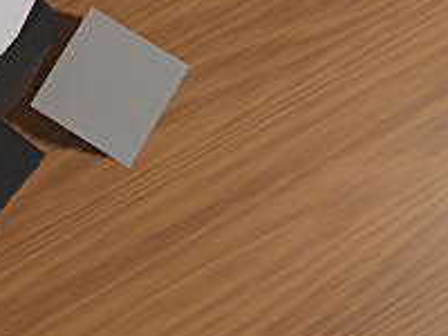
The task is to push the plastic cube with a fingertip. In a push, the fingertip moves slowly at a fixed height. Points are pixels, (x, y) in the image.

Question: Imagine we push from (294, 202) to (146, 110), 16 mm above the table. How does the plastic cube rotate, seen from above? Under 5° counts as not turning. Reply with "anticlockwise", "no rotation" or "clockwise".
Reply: no rotation
